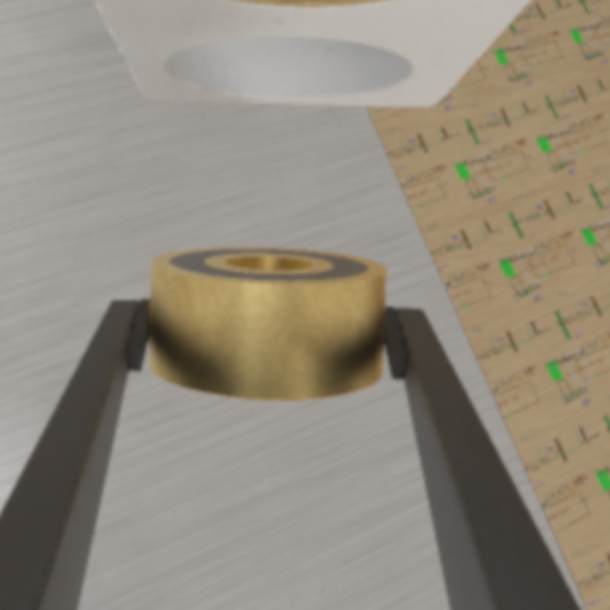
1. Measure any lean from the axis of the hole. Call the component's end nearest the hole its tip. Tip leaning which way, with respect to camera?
Toward the camera.
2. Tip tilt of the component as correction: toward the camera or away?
As correction, the tip should be tilted 12° away from the camera.
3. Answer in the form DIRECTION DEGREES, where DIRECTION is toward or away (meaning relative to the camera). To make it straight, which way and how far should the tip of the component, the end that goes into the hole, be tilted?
away 12
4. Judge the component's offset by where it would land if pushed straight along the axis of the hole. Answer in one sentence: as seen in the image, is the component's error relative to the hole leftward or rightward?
Its error is leftward.
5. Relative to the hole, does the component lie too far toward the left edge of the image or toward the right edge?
It lies too far toward the left edge.
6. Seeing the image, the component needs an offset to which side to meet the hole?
The right
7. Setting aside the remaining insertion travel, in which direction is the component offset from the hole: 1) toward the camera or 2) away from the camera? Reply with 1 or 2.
2
